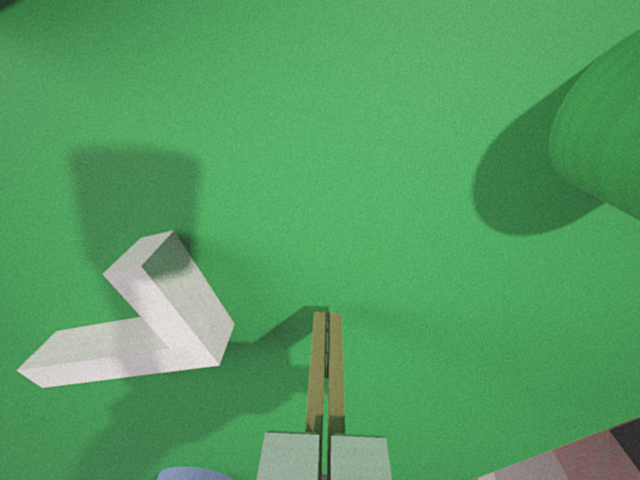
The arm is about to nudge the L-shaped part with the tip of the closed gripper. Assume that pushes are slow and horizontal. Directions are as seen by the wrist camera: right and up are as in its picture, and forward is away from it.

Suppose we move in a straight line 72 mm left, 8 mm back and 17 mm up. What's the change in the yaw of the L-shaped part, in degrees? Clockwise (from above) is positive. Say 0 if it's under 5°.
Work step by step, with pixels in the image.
The push goes from (327, 319) to (162, 286).
In the image, it goes mostly left.
The center of mass is at (140, 332). Projected to the push's height, it's at (144, 327).
The push's line passes above the center of mass.
Pushing left, above the center of mass, turns it counterclockwise.
Answer: -15
